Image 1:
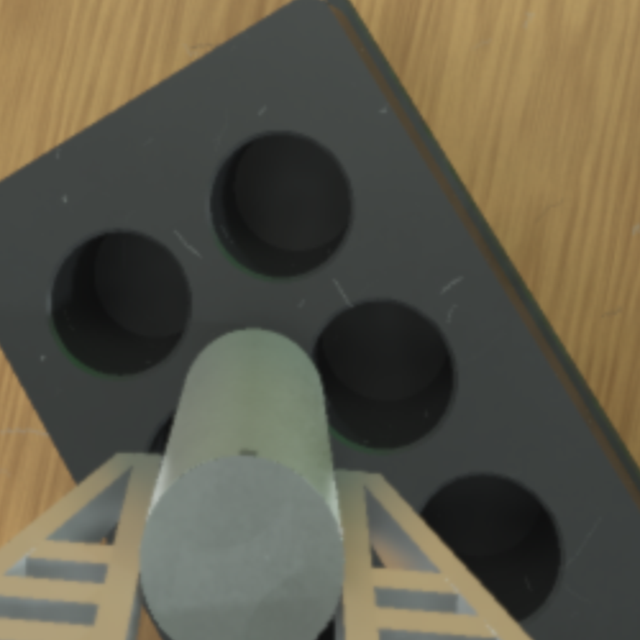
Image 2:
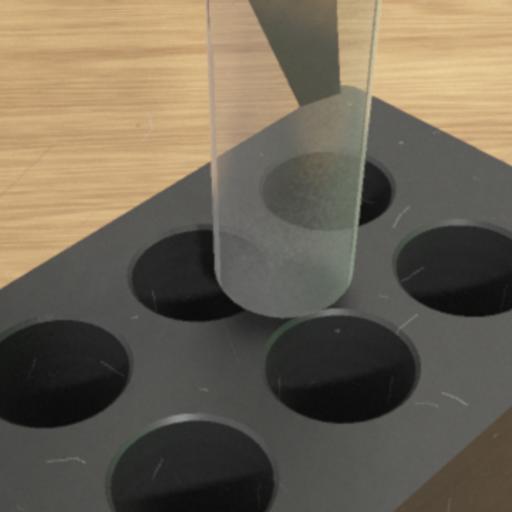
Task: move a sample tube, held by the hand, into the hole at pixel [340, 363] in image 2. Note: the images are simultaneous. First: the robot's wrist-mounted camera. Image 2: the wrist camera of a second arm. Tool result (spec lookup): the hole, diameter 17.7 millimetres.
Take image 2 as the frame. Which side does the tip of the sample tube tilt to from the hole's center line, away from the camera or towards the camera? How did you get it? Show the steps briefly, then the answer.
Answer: If it were straight, the sample tube would be seen about 49° from end-on
It's seen about 44° from end-on
Its back end leans 49 - 44 = 5° towards the camera, so its tip points away from the camera
Answer: away
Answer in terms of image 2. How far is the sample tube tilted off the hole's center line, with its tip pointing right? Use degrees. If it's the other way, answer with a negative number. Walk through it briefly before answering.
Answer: Tip at (283, 271)
20 mm back along its center line: (288, 143)
If it were straight, that would be at (283, 133)
The difference has a component of 4.9 px right
At about 9.08 px/mm, that's 4.9 / 9.08 = 0.5 mm
Its back end leans asin(0.5 / 20) = 1° that way, so its tip points left
Answer: -1
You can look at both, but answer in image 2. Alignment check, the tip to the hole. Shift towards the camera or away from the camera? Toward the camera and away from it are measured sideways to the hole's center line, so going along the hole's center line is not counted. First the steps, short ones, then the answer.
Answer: Tip at (283, 271), hole at (340, 363)
Gap along the axis ≈ 1.8 mm
Pushed straight in, it lands at (283, 282)
Its miss has a component of 80.3 px away from the camera
Scale that way ≈ 5.72 px/mm
Offset = 80.3 / 5.72 = 14.0 mm
Answer: towards
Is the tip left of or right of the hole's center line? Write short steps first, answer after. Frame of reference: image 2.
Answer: Tip at (283, 271), hole at (340, 363)
Gap along the axis ≈ 1.8 mm
Pushed straight in, it lands at (283, 282)
Its miss has a component of 58.5 px left
Scale that way ≈ 8.27 px/mm
Offset = 58.5 / 8.27 = 7.1 mm
Answer: left
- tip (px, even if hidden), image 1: (253, 399)
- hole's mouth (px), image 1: (380, 376)
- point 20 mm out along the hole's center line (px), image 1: (376, 415)
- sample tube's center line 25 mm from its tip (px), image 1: (249, 454)
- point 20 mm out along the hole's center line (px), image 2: (347, 228)
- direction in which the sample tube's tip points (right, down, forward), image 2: [0.00, 0.58, 0.81]
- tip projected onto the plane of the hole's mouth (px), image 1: (254, 395)
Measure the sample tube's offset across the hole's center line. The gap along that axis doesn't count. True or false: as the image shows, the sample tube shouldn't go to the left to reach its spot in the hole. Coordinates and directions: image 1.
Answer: True
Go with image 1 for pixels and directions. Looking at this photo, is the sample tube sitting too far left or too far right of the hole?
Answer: It's sitting too far left.
